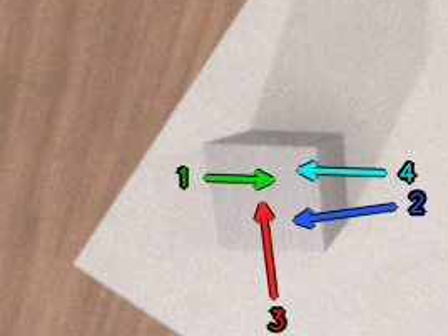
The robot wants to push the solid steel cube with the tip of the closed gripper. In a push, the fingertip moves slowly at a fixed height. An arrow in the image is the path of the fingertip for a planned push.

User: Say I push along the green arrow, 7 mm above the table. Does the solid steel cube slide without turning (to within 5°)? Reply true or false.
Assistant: true
